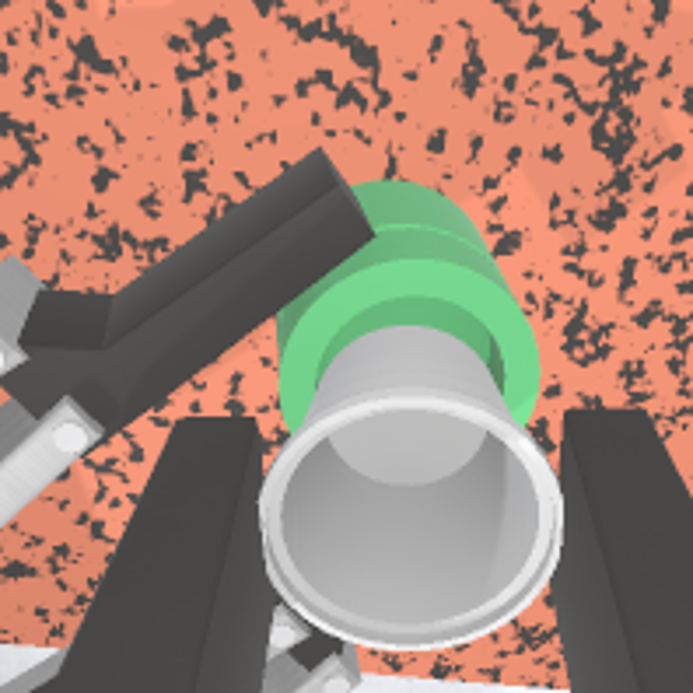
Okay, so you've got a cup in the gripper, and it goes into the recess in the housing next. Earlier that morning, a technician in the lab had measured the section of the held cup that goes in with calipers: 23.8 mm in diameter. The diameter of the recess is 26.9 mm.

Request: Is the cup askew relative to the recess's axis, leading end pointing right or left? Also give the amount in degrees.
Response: right, 6 deg
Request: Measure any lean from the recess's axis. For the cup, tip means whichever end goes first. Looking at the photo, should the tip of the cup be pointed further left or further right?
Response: It should be pointed further left.
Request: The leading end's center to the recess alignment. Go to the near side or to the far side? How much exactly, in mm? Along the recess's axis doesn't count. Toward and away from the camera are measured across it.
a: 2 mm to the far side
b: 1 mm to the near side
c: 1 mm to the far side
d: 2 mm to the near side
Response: a
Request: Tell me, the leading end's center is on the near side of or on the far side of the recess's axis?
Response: near side
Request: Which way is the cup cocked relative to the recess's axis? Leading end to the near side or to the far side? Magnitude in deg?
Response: far side, 2 deg
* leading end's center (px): [406, 410]
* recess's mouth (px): [410, 387]
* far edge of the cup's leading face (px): [426, 485]
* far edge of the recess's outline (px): [430, 466]
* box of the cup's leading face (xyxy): [316, 325, 497, 487]
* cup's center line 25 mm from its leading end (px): [409, 517]
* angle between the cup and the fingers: 1 deg
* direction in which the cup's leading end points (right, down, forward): [0.00, -0.58, 0.81]
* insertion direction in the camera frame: [-0.10, -0.58, 0.81]
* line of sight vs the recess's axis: 27 deg
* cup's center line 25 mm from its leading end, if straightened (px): [433, 517]
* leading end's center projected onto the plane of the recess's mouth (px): [397, 375]
